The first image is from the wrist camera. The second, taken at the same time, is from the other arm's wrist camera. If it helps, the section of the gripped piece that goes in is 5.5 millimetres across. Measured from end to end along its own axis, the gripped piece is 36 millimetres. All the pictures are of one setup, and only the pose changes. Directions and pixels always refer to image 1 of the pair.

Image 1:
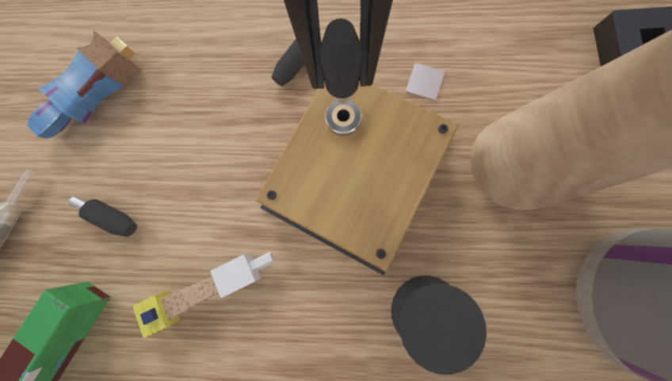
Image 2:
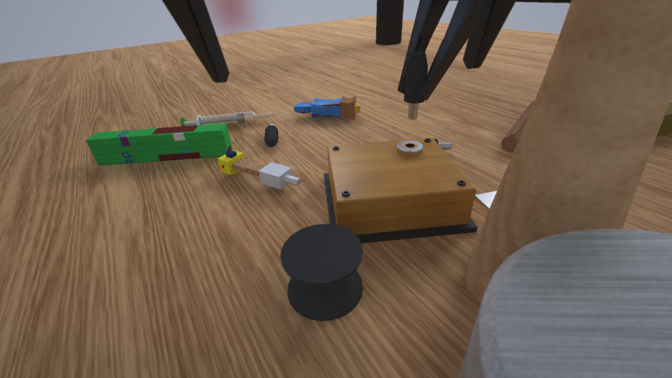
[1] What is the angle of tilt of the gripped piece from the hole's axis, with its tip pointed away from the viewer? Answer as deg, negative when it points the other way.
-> 0
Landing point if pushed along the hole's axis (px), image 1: (343, 115)

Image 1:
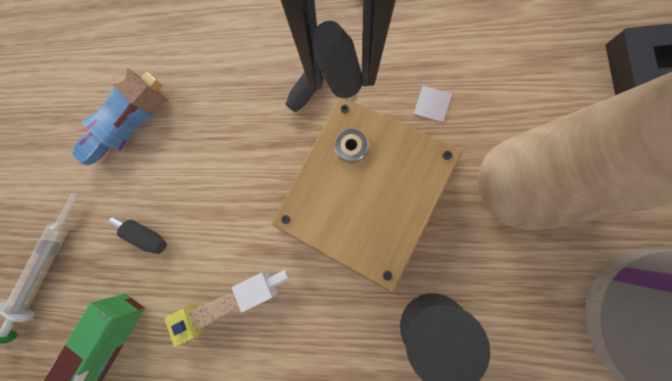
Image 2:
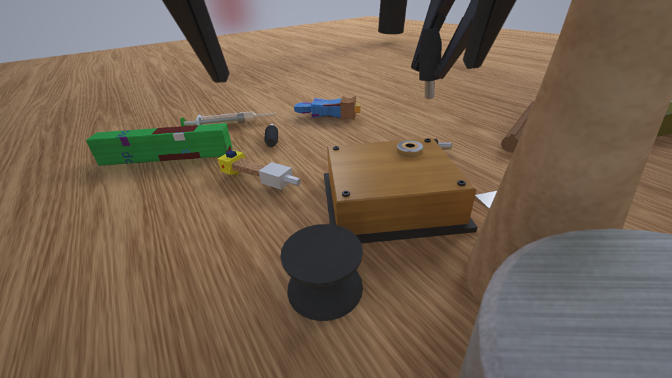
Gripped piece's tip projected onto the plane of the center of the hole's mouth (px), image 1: (355, 122)

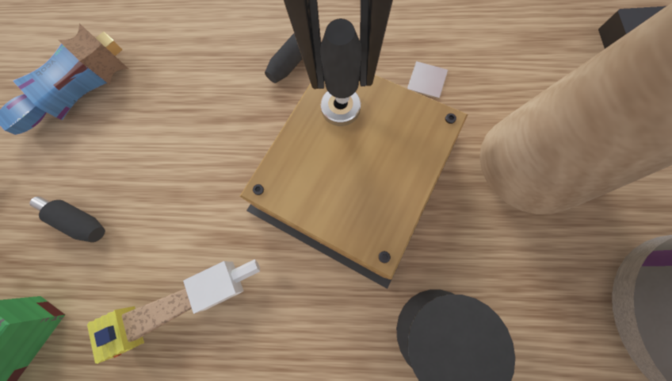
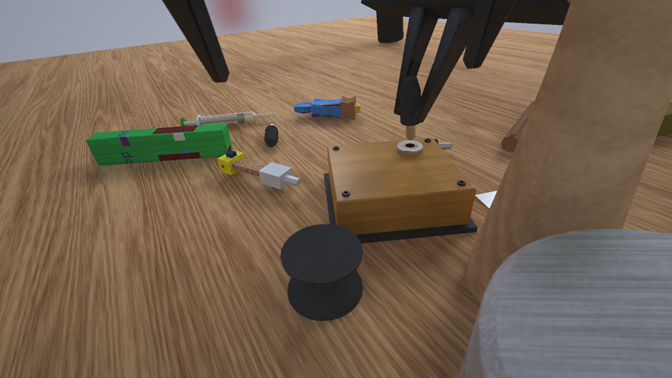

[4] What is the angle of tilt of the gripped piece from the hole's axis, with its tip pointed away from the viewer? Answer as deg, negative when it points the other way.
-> 7
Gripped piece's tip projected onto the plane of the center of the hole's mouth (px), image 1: (342, 105)

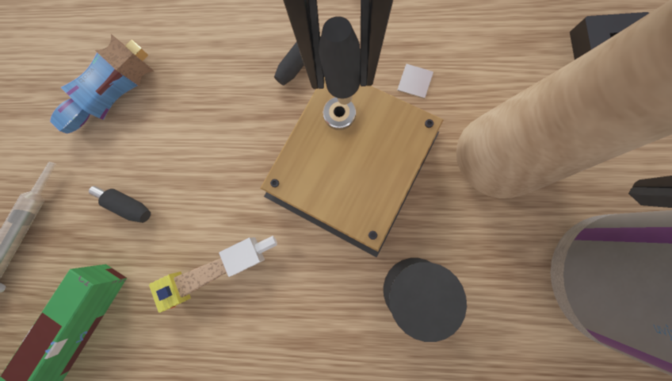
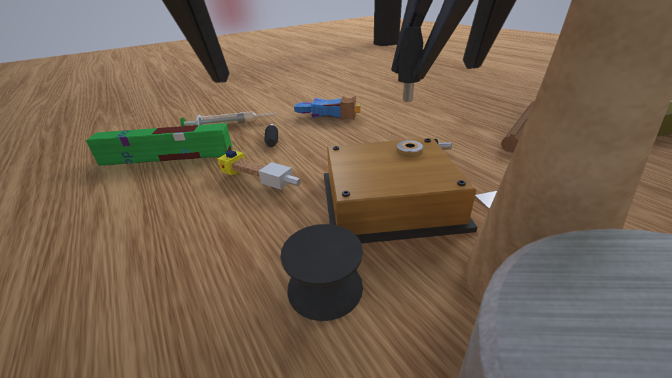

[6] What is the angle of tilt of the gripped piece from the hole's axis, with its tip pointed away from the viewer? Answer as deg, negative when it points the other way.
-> -2
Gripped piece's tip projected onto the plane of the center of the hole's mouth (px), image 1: (345, 127)
